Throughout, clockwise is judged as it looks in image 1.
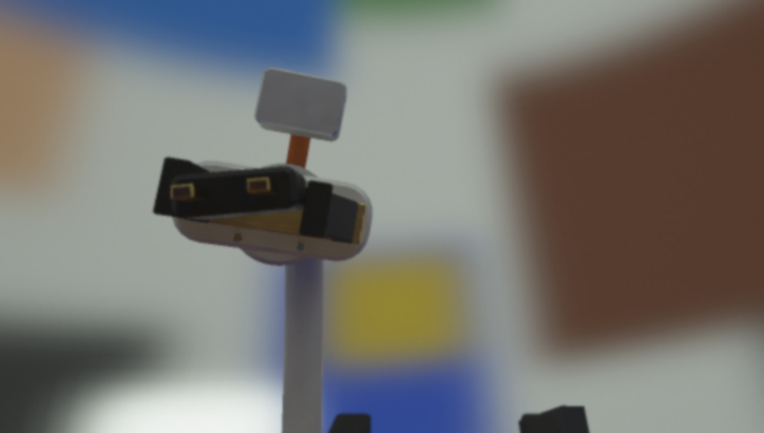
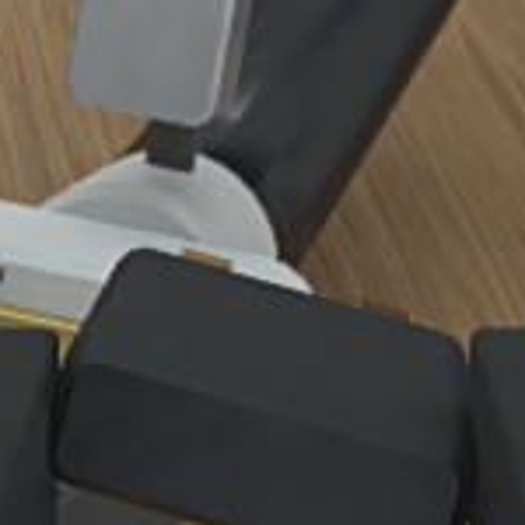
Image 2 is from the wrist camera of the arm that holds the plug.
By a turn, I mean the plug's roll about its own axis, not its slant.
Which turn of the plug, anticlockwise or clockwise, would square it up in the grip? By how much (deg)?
14.3° clockwise
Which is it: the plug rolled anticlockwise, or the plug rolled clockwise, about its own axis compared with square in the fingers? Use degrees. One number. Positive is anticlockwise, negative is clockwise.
14.3
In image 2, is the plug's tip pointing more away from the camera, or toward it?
Away
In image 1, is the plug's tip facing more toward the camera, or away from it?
Toward
